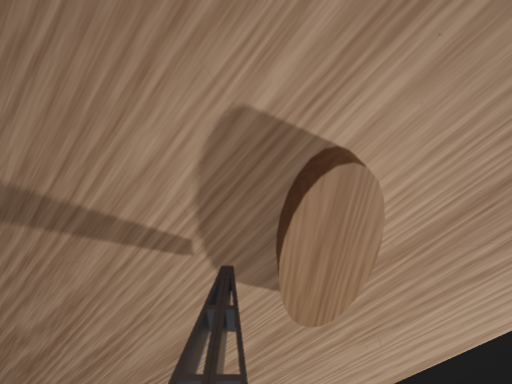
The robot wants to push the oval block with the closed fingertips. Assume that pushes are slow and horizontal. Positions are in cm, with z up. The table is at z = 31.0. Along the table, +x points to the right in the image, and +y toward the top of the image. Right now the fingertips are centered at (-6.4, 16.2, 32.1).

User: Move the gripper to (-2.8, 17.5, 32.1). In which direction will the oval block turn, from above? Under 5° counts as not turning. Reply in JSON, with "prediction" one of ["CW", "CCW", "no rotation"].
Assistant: {"prediction": "no rotation"}

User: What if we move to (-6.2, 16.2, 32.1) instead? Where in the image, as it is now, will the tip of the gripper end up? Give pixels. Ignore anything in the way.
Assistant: (231, 273)

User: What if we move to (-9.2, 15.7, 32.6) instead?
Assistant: (169, 289)
